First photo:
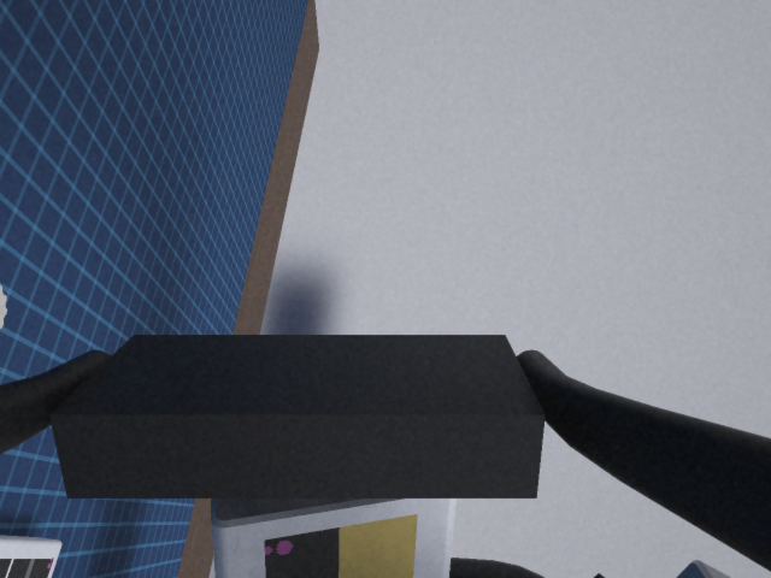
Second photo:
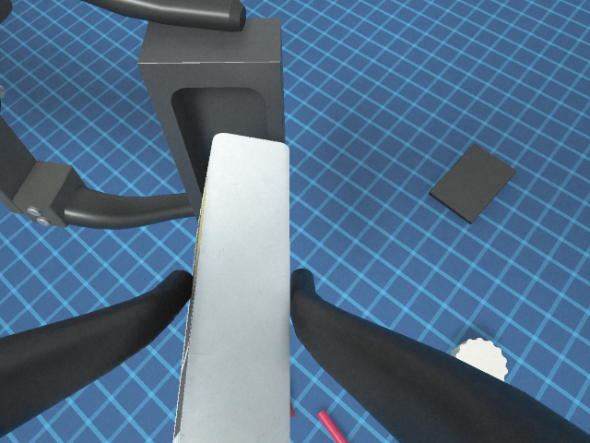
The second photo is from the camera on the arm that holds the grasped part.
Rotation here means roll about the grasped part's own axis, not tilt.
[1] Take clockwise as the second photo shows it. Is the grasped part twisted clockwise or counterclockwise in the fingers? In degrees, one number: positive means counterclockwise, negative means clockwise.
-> -16
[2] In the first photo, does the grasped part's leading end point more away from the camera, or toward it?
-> toward
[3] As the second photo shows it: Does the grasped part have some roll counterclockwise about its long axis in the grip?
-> no
